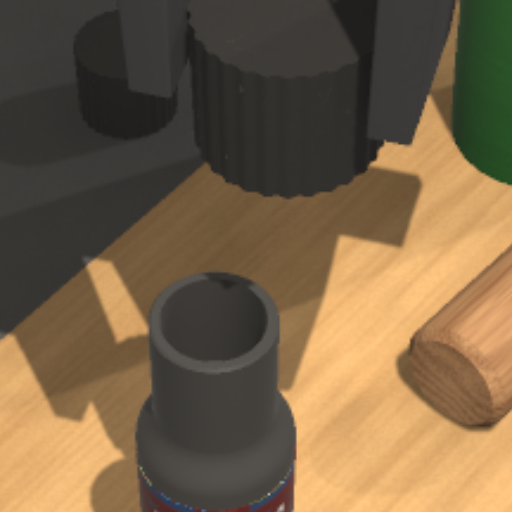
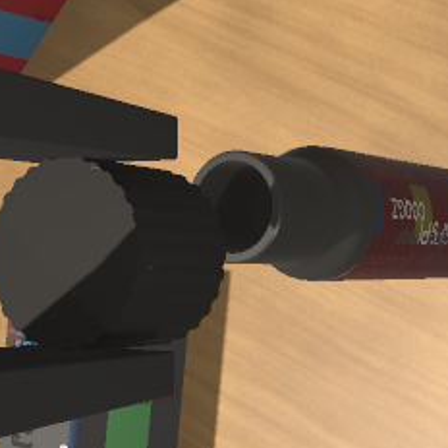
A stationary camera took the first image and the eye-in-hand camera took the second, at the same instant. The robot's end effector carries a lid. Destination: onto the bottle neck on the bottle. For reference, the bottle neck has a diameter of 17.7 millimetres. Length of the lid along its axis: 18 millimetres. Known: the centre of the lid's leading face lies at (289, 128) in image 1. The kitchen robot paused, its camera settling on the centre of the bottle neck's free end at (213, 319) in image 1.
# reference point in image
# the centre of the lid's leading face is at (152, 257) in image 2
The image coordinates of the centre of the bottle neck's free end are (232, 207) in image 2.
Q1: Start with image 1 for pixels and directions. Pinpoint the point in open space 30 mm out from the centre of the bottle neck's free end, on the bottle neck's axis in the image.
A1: (210, 152)
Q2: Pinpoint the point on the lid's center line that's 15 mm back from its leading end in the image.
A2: (290, 28)
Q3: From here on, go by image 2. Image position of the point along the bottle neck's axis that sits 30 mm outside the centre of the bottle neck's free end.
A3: (111, 197)
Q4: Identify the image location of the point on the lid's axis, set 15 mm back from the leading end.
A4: (77, 254)
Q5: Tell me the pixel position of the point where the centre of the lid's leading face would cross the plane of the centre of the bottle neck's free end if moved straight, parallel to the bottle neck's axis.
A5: (268, 258)
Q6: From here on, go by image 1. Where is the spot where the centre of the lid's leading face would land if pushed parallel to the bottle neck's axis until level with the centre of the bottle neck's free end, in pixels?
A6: (284, 295)
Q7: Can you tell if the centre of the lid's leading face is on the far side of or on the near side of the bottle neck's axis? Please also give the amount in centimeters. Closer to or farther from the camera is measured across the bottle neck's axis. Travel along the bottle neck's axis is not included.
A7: far side, 0.4 cm
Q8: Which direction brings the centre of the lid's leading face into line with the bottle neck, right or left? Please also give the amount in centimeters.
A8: left, 0.9 cm
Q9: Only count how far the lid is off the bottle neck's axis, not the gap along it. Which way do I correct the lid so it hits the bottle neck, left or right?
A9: left
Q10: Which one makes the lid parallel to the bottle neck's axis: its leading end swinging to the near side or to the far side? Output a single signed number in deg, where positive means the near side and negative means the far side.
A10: -0.3
